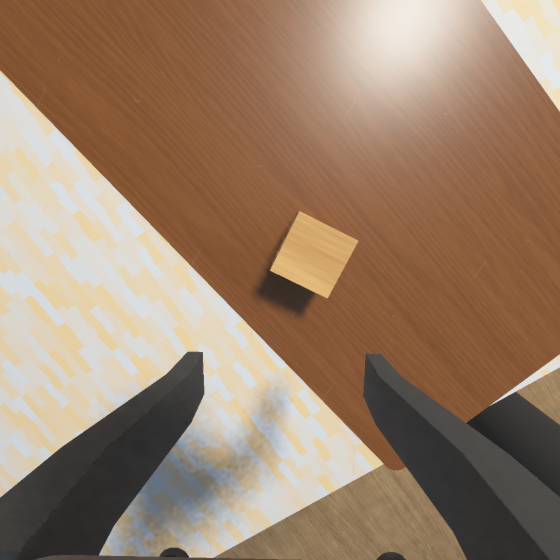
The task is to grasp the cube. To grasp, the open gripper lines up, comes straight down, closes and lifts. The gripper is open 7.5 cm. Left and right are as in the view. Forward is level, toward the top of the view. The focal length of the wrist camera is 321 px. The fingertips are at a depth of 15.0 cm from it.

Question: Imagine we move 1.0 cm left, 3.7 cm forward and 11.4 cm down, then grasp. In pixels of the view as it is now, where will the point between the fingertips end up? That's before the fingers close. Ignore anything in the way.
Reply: (271, 262)

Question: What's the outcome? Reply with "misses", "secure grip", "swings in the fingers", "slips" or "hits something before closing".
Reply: hits something before closing

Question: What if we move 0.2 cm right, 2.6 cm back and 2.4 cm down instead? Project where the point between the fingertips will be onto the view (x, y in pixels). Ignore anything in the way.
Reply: (287, 397)

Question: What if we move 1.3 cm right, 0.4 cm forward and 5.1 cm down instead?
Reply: (304, 329)

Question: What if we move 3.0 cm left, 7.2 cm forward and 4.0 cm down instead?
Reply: (229, 217)

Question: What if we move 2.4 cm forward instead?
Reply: (283, 325)
